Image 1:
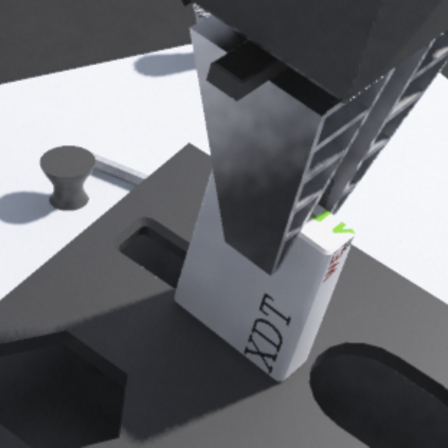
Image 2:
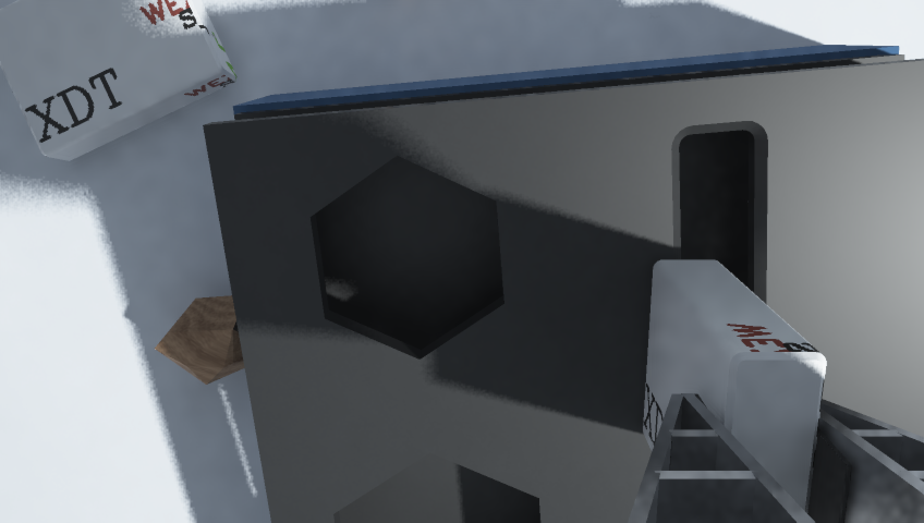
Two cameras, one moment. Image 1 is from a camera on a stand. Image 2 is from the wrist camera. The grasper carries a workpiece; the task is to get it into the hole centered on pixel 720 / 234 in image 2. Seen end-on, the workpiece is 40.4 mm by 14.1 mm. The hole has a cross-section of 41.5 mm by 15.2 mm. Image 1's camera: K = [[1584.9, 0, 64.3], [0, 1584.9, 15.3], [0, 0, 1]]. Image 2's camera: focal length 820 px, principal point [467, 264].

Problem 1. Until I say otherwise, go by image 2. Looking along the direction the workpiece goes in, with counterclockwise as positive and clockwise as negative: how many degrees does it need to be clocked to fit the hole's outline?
5°

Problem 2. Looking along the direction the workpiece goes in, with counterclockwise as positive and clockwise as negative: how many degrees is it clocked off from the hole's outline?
-5°

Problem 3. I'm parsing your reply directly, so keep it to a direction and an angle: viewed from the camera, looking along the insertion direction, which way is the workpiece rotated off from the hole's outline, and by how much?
clockwise 5°

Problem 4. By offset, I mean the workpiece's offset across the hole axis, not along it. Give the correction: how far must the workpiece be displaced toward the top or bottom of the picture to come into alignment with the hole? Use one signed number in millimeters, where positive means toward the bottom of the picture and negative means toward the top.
-25 mm

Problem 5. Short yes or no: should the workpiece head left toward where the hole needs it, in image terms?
No

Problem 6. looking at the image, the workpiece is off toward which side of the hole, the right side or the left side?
the left side

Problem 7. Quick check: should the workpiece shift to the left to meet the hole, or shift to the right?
It should shift to the right.
